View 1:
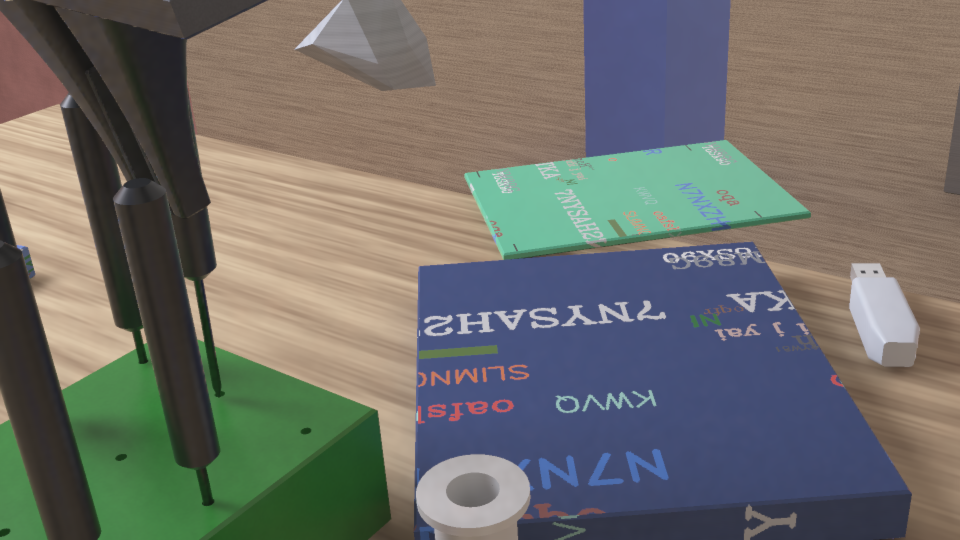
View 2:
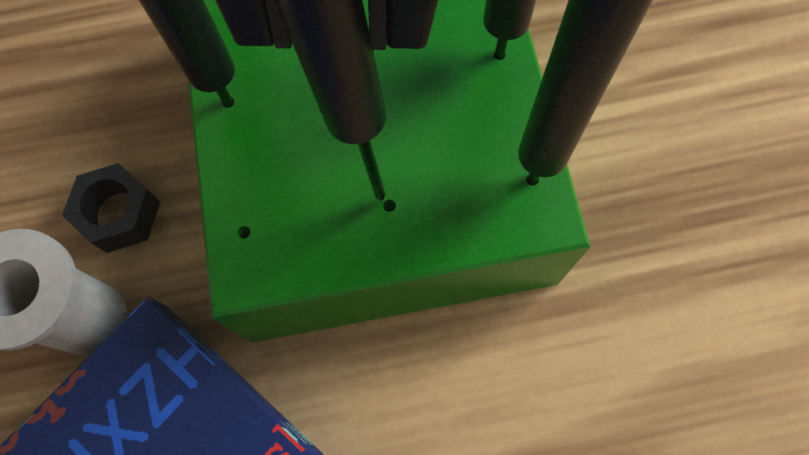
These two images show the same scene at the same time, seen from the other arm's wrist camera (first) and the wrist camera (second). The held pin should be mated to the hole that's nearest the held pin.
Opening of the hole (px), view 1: [219, 394]
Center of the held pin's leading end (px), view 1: [219, 397]
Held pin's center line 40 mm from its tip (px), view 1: [190, 235]
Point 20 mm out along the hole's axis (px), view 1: [203, 314]
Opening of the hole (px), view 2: [389, 205]
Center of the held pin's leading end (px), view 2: [381, 200]
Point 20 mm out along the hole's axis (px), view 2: [384, 161]
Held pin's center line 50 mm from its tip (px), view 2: [332, 42]
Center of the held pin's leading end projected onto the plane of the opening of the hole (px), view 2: [382, 200]
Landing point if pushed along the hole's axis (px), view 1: [219, 398]
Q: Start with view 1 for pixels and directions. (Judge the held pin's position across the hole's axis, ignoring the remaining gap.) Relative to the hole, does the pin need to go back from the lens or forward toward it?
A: Back from the lens, 1.6 mm.
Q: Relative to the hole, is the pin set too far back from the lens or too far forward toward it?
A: Too far forward toward the lens, 1.6 mm.
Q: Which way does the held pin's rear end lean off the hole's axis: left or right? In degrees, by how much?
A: Right, 1 deg
